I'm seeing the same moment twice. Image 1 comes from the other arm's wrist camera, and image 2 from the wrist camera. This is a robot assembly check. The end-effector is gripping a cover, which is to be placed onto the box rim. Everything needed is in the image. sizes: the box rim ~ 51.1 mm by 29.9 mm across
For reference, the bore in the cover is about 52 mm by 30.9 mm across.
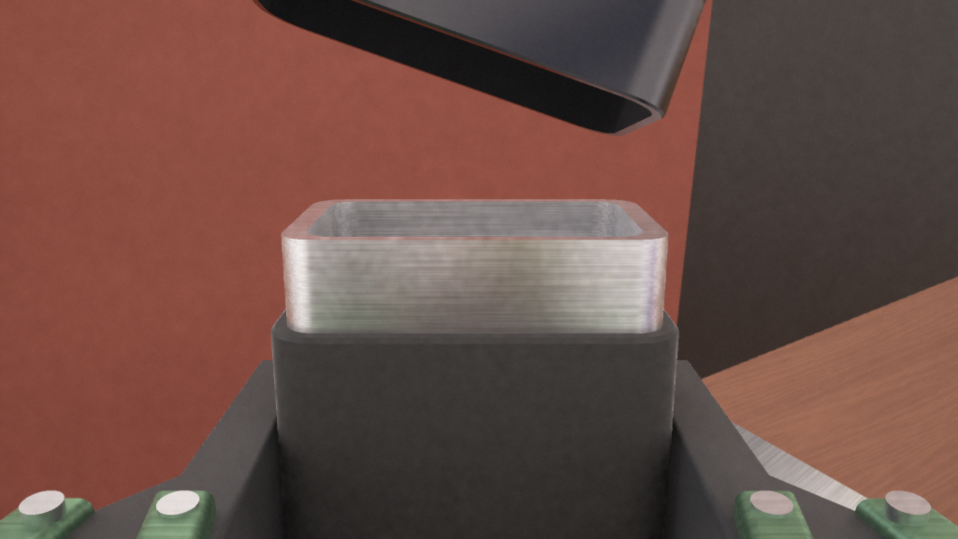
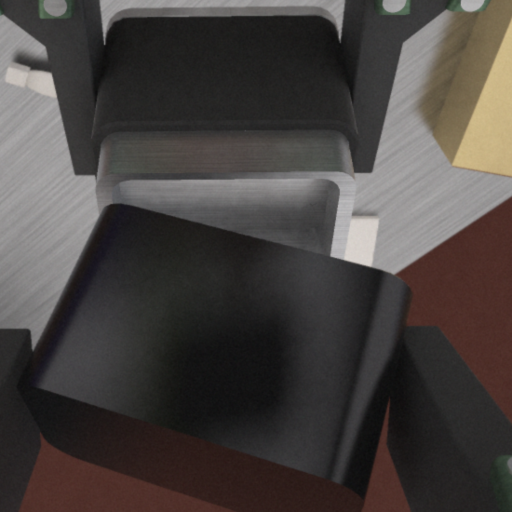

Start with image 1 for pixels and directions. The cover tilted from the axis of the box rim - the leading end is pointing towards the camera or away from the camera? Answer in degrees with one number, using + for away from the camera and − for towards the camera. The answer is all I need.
-11
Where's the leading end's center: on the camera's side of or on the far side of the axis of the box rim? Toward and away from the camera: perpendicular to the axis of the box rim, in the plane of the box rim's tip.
Camera's side
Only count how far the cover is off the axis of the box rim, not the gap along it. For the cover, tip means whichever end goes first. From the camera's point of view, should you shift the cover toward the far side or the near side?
The far side
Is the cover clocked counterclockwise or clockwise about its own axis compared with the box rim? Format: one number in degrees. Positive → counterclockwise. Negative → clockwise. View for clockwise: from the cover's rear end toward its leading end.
0
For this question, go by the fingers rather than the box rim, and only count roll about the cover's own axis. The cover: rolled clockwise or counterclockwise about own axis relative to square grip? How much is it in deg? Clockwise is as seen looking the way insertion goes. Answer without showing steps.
Counterclockwise, 2°
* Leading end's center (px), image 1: [442, 58]
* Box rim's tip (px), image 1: [474, 217]
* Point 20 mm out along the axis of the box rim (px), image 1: [474, 74]
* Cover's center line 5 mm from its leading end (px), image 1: [454, 20]
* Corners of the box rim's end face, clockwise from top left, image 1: [273, 239], [317, 199], [632, 199], [675, 239]
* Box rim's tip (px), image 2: [225, 227]
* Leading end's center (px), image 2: [250, 286]
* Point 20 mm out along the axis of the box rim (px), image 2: [226, 302]
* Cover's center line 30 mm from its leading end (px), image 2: [196, 439]
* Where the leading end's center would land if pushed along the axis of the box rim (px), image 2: [246, 200]
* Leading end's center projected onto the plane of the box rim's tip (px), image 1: [444, 227]
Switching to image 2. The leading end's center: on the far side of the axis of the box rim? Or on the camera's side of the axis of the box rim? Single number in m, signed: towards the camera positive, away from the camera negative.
0.007
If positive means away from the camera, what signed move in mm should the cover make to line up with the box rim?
+7 mm
